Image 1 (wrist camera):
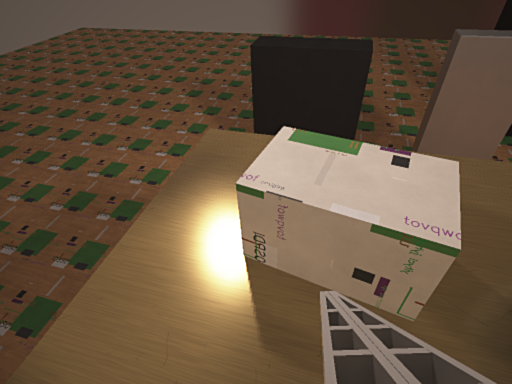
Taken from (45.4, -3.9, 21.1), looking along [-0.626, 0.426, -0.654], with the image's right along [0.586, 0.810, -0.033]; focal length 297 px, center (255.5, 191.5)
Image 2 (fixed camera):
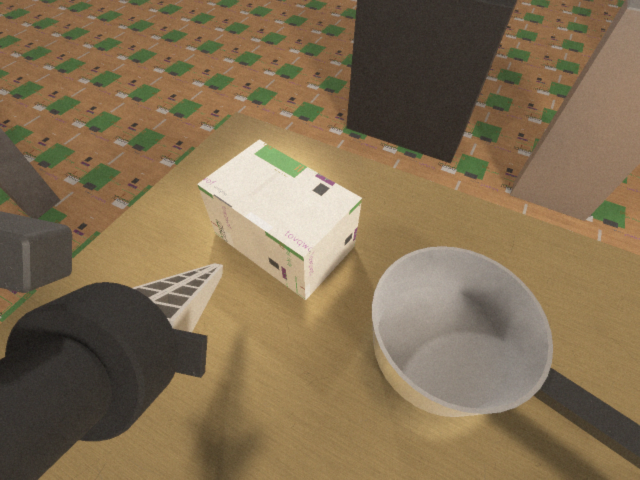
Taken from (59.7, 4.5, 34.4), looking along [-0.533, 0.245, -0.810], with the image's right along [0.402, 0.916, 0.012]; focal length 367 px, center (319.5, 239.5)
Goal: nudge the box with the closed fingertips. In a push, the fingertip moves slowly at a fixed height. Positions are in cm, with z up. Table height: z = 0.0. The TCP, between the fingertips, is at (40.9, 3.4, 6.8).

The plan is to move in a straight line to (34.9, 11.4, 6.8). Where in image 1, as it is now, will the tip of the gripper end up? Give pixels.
(344, 182)

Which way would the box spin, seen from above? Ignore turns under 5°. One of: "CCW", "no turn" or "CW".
no turn

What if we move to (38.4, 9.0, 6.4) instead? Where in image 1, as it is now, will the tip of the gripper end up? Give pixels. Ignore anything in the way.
(359, 226)

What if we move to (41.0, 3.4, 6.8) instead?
(328, 301)

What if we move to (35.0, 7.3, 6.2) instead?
(304, 211)

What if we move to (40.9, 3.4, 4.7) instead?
(323, 320)

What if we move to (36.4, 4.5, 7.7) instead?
(287, 226)

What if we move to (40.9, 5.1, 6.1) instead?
(348, 289)

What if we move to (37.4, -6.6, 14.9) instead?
(1, 253)

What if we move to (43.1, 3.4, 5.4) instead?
(357, 347)
